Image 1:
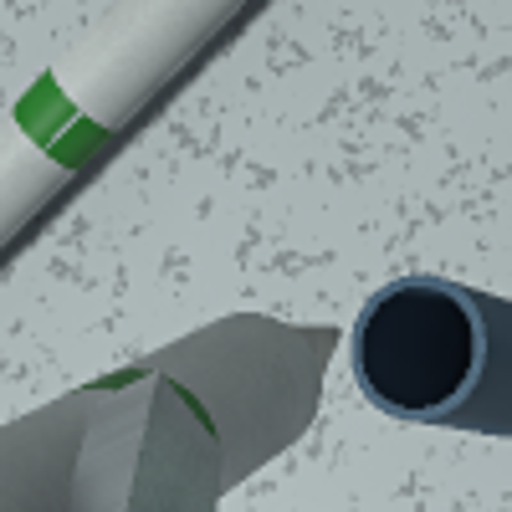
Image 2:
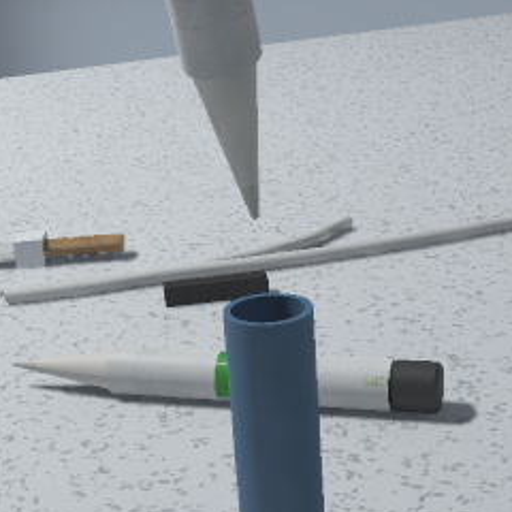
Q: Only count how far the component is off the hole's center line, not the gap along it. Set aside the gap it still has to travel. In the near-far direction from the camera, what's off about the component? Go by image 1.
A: It's too far from the camera.
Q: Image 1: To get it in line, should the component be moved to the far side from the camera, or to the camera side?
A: To the camera side, 2.0 mm.
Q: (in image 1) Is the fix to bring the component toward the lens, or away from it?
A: Toward the lens, 2.0 mm.
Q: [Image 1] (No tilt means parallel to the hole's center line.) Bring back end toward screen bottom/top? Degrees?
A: Toward screen top, 12°
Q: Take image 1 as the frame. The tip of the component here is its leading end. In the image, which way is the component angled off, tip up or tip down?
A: Tip up
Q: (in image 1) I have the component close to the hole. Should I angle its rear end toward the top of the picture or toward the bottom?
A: Top
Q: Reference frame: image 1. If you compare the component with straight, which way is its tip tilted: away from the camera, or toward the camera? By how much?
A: Away from the camera, 14 degrees
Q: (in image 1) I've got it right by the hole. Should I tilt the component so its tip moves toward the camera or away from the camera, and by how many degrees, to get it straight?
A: Tip toward the camera, 14°
